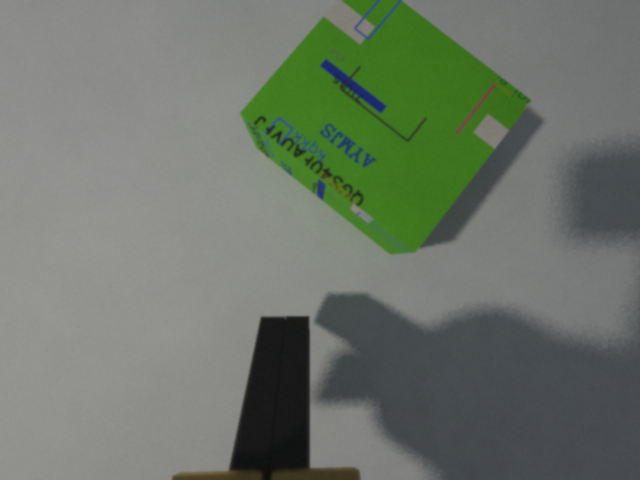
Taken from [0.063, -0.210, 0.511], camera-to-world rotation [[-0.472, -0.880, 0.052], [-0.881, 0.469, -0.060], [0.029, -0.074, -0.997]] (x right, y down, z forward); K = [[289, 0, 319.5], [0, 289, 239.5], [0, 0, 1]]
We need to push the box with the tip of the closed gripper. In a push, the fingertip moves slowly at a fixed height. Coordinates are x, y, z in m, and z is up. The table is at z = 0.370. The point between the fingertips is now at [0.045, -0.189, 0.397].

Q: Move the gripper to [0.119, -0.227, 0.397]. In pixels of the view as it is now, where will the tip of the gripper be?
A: [283, 118]

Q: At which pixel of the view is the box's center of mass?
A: [378, 127]

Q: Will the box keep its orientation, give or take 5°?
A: No
